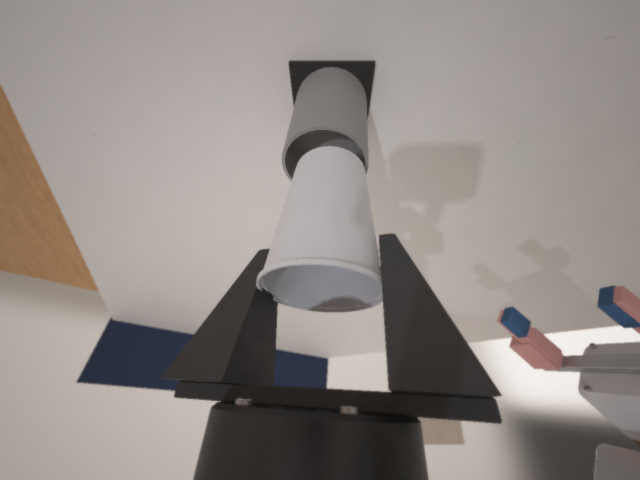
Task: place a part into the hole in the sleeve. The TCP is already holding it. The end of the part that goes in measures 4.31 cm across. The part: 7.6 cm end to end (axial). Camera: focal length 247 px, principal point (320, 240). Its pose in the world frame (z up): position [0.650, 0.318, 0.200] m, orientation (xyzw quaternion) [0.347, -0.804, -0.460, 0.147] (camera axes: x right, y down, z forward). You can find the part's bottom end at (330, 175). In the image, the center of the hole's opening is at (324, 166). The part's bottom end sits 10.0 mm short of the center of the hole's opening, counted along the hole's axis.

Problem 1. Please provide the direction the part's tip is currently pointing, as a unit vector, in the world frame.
[0.00, 0.01, -1.00]
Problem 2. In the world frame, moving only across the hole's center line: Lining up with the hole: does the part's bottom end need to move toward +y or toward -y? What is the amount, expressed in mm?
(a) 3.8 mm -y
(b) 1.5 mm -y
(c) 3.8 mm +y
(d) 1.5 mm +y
c
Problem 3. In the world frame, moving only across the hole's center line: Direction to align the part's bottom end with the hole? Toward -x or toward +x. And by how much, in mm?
2.0 mm +x
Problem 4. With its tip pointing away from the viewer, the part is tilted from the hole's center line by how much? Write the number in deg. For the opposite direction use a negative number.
0
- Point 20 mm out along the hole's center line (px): (322, 188)
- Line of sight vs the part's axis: 43°
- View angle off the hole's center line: 41°
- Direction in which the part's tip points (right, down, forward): [0.08, -0.84, 0.54]
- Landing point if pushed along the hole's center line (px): (331, 165)
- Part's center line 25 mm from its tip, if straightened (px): (327, 206)
